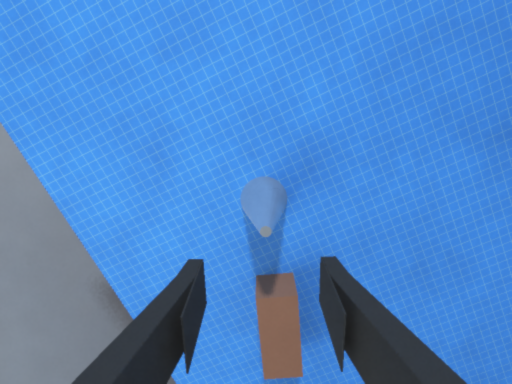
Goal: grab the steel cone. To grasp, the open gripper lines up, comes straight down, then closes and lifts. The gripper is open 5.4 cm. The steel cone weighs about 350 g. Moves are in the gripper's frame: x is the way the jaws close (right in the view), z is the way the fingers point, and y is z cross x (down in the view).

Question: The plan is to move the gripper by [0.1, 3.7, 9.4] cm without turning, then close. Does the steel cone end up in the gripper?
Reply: No

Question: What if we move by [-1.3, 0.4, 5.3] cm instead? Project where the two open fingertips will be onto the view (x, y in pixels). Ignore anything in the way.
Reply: [198, 242] and [283, 240]

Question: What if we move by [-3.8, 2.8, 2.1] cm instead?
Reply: [148, 307] and [243, 305]

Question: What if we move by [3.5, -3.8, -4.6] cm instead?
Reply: [288, 249] and [472, 245]

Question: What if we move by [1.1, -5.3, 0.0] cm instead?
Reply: [222, 170] and [349, 167]
